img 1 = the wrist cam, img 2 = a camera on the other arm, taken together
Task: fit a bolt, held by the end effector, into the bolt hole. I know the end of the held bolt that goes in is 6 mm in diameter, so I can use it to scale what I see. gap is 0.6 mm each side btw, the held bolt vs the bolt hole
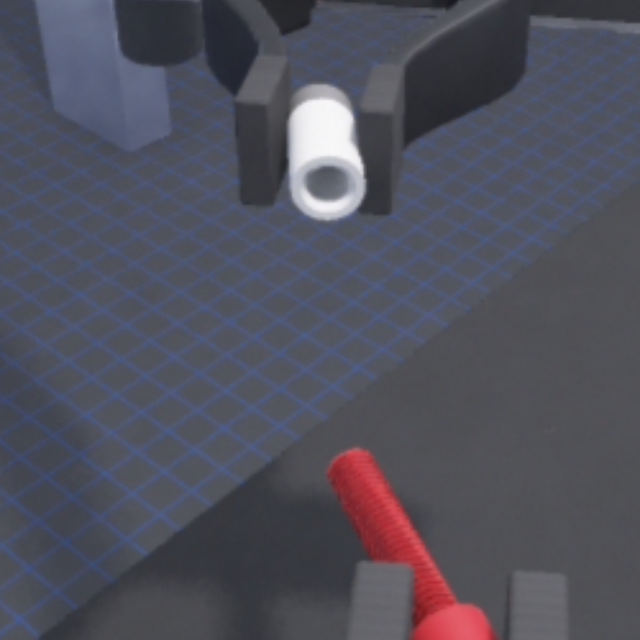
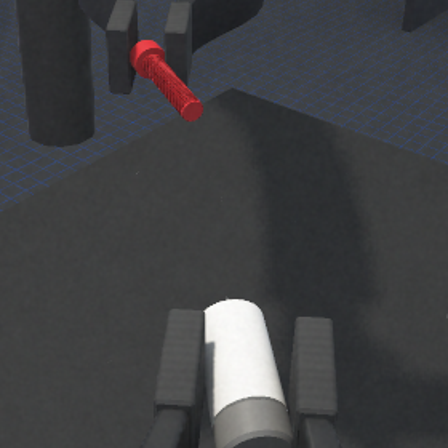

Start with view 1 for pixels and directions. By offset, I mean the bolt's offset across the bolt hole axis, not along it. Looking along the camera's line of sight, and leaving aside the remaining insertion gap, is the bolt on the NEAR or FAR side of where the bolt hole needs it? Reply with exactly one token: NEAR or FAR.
NEAR
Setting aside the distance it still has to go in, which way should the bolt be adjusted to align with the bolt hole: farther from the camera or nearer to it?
Farther
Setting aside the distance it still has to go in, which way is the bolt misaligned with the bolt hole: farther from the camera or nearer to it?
Nearer
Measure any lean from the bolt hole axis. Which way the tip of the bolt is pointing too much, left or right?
It points too much to the left.
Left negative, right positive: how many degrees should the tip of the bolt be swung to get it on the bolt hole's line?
17°
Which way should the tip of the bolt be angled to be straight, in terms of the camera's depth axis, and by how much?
Away from the camera, 2°
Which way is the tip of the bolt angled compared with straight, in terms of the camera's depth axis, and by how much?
Toward the camera, 2°
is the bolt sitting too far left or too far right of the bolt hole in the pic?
too far left
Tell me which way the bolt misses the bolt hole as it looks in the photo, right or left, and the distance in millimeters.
Left, 2 millimeters
